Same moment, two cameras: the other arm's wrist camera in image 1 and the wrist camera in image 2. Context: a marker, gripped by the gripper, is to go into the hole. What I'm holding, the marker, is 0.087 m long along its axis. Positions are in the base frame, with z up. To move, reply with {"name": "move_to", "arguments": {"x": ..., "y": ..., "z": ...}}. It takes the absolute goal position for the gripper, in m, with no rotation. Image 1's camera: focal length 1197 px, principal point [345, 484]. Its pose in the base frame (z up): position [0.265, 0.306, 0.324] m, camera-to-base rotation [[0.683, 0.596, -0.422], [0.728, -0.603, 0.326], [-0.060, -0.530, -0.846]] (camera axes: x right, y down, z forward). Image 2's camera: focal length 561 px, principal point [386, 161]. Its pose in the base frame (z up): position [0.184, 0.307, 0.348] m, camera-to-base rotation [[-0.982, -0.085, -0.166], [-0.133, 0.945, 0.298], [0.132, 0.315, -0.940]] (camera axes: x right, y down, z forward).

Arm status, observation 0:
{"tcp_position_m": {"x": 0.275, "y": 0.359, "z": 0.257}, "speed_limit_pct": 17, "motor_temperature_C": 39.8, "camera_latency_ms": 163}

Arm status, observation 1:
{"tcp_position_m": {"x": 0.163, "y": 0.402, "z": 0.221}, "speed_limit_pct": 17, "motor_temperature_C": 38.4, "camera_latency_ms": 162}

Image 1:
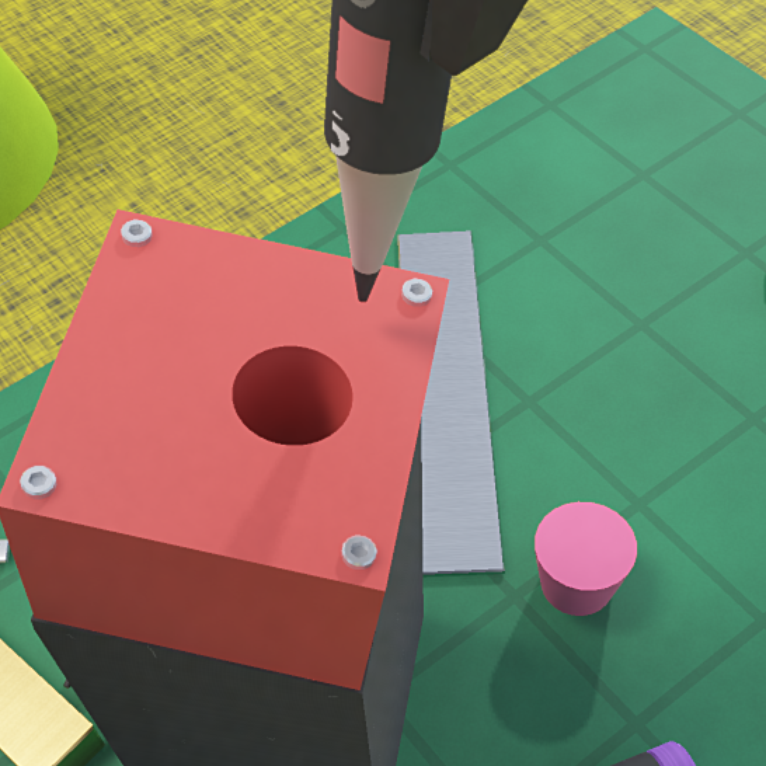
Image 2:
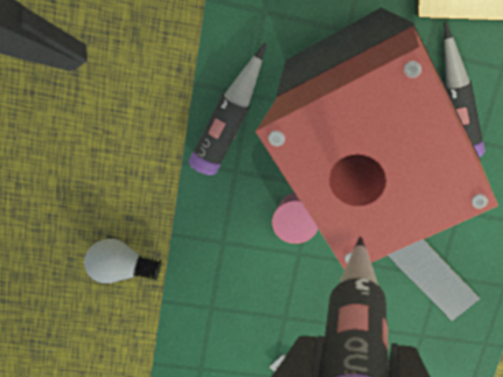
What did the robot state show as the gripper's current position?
{"x": 0.163, "y": 0.402, "z": 0.221}
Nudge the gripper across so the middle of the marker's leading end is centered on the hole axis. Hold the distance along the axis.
{"name": "move_to", "arguments": {"x": 0.167, "y": 0.382, "z": 0.222}}
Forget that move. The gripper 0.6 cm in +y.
{"name": "move_to", "arguments": {"x": 0.163, "y": 0.408, "z": 0.221}}
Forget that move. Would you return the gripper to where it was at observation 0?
{"name": "move_to", "arguments": {"x": 0.275, "y": 0.359, "z": 0.257}}
